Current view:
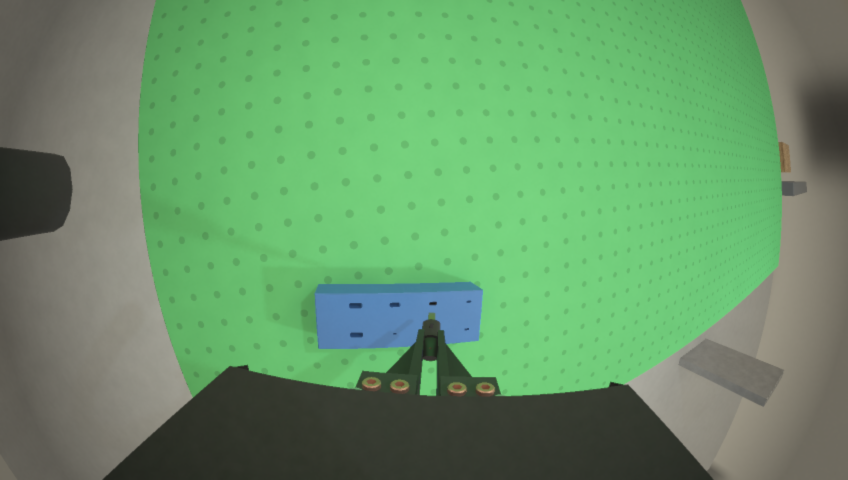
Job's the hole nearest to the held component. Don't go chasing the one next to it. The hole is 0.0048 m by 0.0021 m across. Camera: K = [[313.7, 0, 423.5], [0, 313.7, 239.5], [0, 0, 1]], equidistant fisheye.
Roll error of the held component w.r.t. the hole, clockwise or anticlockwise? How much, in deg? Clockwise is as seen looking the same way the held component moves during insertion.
Unclear from this view: somewhere between 22 degrees clockwise and 15 degrees anticlockwise. A closer look or another angle would help.
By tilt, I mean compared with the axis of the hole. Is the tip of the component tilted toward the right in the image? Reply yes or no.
yes
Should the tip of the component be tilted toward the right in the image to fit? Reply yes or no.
no
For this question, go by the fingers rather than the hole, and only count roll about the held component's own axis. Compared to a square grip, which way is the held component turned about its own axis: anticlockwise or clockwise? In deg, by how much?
Unclear from this view: somewhere between 5 degrees clockwise and 33 degrees anticlockwise. I'd look again from closer, or from another side.
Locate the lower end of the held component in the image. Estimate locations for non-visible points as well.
[432, 313]
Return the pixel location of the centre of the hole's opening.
[433, 303]
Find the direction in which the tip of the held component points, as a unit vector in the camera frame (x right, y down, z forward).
[0.04, -0.14, 0.99]
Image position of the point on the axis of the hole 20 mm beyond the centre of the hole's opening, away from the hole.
[442, 314]
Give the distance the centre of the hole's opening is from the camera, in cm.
19.6 cm
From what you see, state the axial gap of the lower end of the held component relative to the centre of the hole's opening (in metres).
0.0163 m
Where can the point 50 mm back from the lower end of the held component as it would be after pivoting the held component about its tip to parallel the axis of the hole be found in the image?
[461, 352]
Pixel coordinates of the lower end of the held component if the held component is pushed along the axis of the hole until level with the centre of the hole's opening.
[425, 304]
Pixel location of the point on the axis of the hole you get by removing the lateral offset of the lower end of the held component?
[440, 312]
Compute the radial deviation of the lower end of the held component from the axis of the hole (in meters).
0.0049 m
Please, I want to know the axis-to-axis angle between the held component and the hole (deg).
15 degrees
